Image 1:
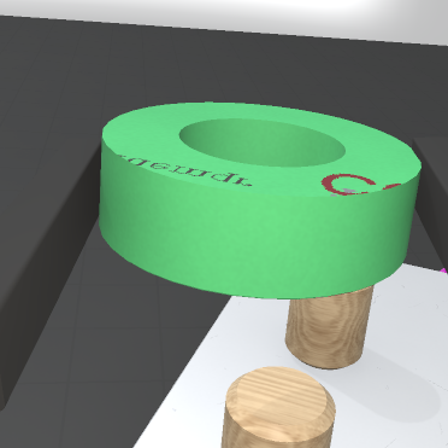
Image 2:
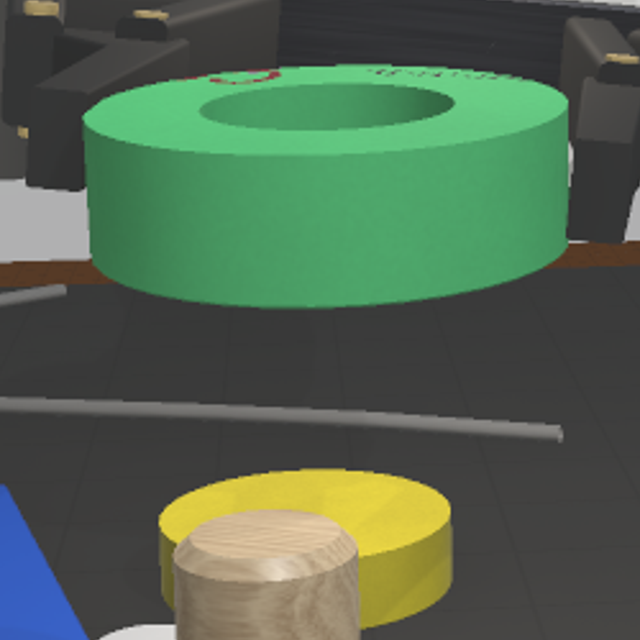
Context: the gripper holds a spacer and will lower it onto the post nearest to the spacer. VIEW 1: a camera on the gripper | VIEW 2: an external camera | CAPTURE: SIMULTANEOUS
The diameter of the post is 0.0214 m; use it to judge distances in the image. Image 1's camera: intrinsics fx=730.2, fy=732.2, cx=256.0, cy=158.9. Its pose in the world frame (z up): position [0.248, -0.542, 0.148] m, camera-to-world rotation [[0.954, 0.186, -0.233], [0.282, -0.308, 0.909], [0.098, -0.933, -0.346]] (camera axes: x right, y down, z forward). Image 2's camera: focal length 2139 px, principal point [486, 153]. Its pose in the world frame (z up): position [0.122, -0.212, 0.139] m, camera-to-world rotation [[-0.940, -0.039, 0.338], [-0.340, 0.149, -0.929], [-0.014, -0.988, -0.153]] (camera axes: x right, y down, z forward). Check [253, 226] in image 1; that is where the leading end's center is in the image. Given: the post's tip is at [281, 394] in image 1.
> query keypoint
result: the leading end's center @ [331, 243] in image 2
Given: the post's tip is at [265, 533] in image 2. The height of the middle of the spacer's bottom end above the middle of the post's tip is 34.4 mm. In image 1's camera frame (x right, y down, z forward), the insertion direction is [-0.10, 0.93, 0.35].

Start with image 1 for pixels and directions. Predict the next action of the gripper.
Tilt the spacer's rear end 3 degrees toward the camera, pivoting on its leading end. Move the spacer 9 mm right. Then slide it straight on.
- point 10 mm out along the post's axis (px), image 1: [287, 350]
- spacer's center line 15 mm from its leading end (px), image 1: [262, 144]
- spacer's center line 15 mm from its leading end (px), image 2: [327, 112]
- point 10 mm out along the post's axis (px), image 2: [262, 449]
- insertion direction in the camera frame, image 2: [0.01, 0.99, 0.15]
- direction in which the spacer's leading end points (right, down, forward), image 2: [0.02, 0.98, 0.21]
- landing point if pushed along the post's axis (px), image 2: [339, 536]
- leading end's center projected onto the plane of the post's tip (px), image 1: [236, 387]
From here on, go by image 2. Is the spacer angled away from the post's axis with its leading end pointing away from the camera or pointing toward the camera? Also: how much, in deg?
away, 3 degrees
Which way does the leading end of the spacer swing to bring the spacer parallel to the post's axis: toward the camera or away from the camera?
toward
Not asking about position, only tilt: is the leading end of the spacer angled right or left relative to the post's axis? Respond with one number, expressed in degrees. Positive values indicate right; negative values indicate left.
0
